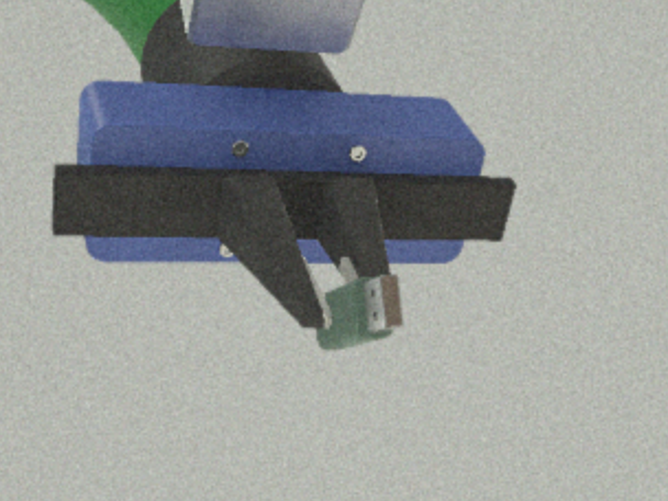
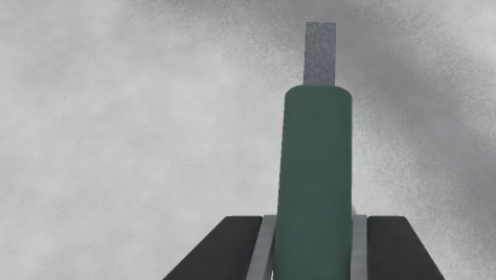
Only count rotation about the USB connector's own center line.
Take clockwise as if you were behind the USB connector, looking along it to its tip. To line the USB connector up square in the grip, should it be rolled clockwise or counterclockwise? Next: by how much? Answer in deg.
4 deg counterclockwise

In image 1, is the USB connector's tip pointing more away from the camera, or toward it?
Toward

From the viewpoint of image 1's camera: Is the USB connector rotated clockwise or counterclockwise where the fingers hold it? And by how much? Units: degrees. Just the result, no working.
4 deg counterclockwise

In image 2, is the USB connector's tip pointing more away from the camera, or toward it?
Away
